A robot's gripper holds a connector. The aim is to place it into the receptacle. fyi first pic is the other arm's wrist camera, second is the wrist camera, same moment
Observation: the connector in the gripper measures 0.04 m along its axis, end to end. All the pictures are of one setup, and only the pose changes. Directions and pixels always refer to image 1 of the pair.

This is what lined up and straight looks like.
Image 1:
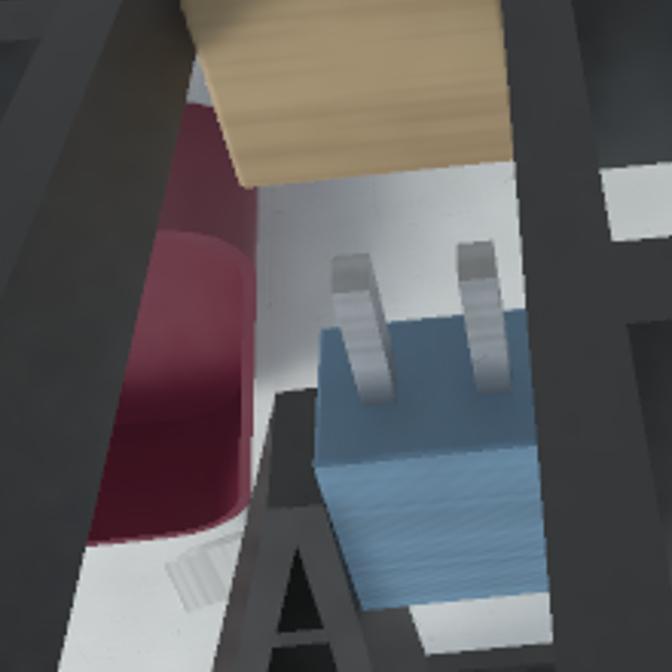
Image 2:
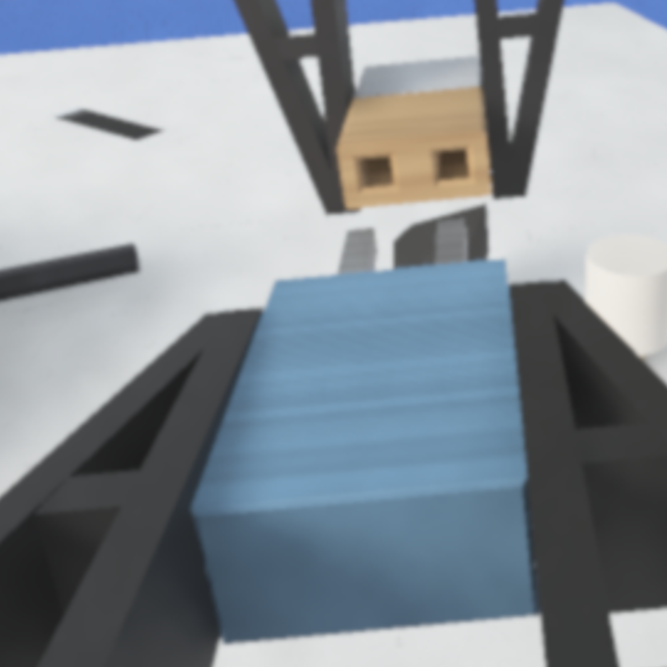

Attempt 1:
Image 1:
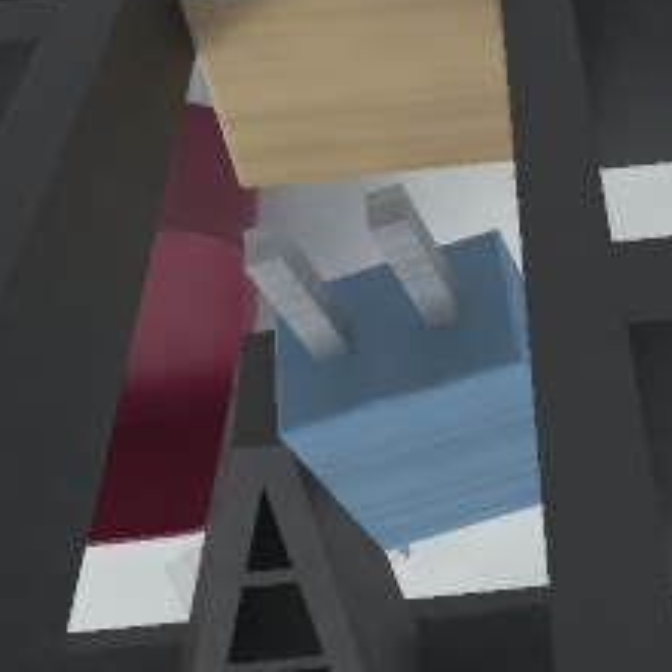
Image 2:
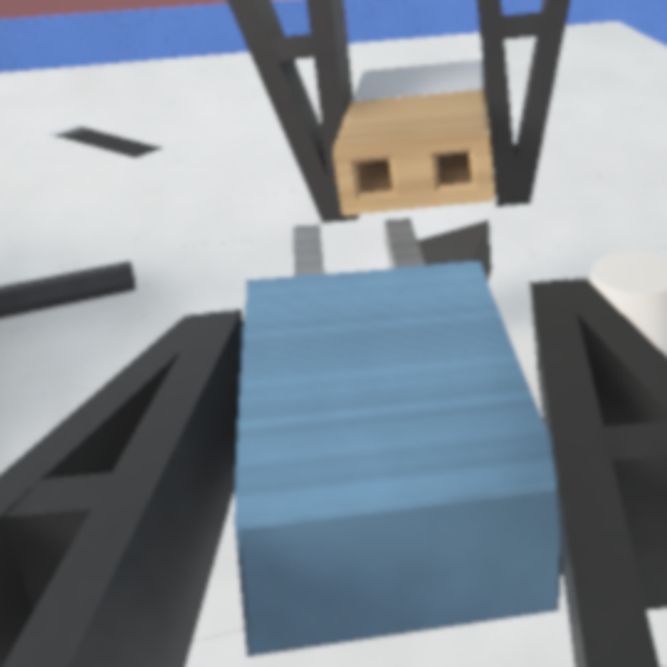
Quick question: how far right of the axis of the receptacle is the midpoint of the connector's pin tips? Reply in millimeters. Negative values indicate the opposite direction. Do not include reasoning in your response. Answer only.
-4.7
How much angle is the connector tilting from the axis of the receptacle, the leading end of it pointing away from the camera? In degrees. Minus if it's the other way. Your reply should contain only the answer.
-1.4
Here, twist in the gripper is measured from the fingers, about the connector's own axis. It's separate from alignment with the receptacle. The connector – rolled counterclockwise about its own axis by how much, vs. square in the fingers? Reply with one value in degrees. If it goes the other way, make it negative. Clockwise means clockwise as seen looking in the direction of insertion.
-6.2
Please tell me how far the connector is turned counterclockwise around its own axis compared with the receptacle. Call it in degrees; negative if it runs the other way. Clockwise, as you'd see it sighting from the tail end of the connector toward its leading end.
-5.9
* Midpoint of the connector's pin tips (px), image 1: (323, 225)
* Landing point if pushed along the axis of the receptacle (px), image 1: (292, 110)

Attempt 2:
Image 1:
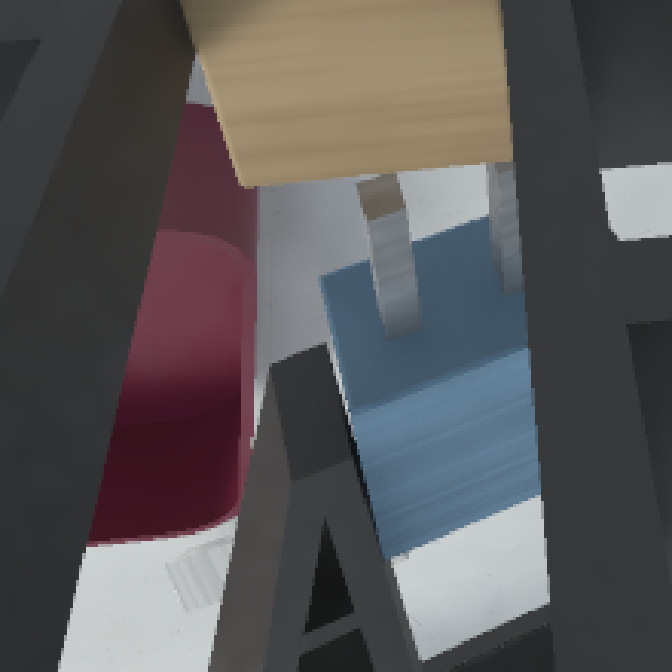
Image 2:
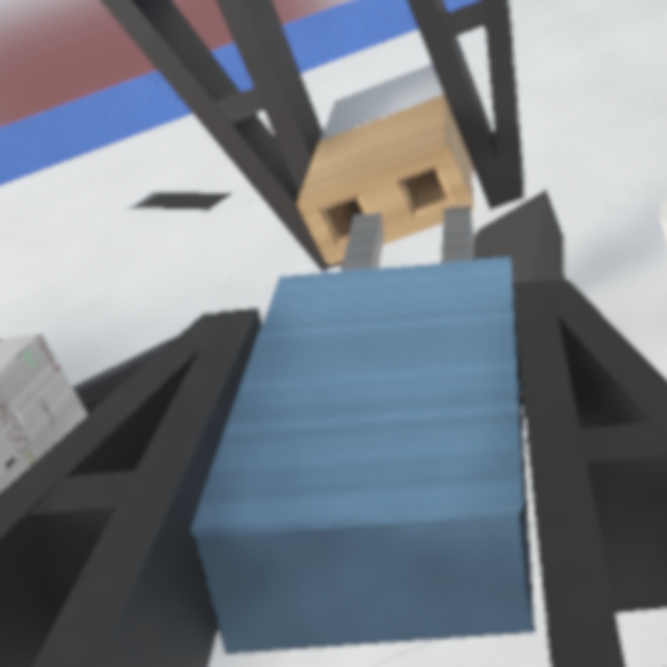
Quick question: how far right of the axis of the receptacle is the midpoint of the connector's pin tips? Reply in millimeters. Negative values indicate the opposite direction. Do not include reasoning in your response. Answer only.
3.1
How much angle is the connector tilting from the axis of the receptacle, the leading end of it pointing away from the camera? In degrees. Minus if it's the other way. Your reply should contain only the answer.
-2.9
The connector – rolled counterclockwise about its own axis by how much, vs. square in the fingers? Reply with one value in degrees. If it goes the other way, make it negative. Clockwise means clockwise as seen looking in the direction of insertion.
0.0
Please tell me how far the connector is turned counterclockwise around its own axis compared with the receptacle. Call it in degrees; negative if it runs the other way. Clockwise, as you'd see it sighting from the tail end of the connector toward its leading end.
-15.9
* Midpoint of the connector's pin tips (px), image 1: (446, 172)
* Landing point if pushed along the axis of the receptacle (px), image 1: (435, 108)

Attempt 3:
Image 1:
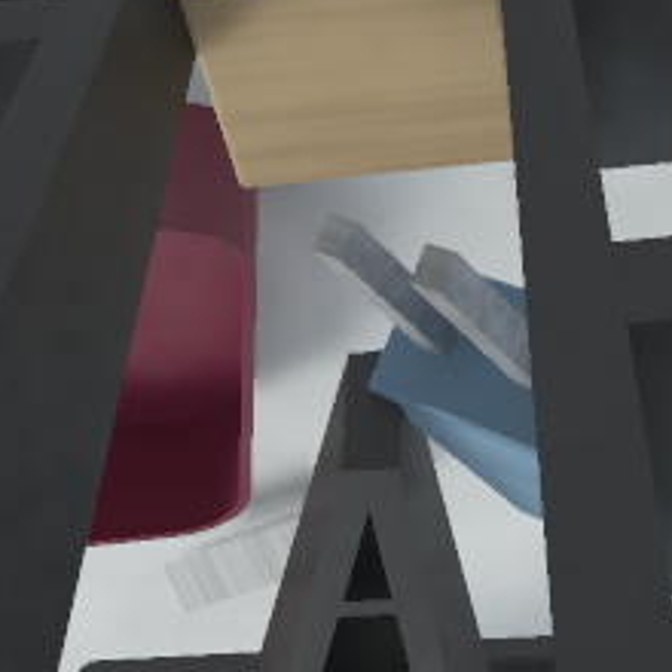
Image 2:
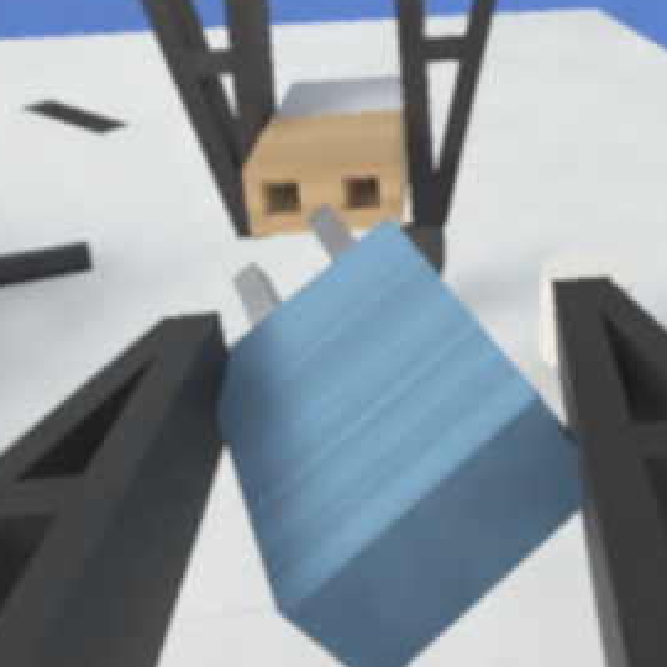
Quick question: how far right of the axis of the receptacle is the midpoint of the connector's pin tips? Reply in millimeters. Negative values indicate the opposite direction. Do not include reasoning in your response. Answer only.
-1.6
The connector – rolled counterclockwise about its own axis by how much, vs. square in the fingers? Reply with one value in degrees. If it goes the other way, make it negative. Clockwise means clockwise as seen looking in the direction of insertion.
27.7
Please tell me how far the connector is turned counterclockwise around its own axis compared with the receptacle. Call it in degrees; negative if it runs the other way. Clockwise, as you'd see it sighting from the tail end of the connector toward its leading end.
30.0
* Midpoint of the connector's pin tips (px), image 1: (382, 251)
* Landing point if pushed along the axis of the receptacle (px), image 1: (353, 127)

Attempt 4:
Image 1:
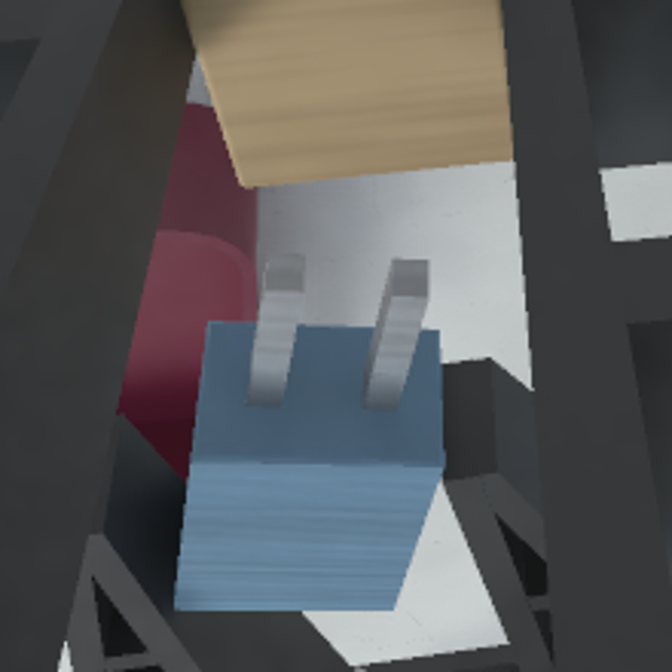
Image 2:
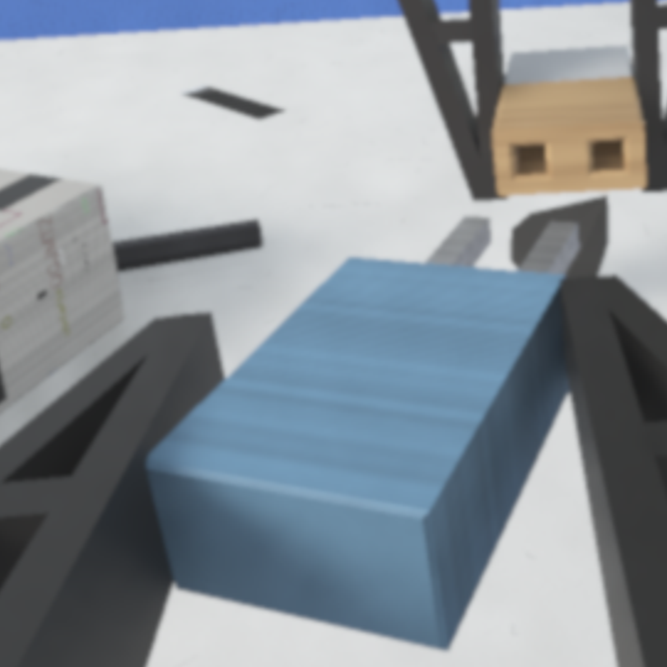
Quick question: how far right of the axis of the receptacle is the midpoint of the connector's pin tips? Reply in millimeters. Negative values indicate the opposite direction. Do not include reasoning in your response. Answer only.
-4.0
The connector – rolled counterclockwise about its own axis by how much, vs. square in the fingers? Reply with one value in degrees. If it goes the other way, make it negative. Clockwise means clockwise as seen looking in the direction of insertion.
0.0
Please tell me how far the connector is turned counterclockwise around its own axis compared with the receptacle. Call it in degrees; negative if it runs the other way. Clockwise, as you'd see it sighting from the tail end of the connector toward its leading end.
0.0
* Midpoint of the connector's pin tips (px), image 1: (348, 275)
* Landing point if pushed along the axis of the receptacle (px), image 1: (307, 118)
